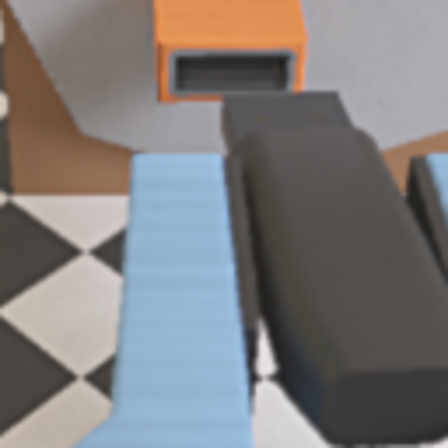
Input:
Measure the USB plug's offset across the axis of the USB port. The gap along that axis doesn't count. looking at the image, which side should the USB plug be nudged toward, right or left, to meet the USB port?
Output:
left

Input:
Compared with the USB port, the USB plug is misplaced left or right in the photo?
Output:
Right

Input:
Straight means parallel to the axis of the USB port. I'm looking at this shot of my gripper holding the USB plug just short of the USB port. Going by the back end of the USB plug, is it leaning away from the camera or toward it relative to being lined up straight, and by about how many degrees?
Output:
Toward the camera, 7°

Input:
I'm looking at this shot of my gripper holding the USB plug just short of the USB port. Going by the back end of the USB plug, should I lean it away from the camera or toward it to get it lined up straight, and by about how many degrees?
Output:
Away from the camera, 7°

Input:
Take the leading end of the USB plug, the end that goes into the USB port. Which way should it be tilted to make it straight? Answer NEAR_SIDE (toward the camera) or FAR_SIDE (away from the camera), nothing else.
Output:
NEAR_SIDE

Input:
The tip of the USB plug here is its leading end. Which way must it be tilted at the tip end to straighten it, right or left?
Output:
right

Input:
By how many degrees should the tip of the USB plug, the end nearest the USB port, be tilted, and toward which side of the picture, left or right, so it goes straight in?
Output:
5° to the right
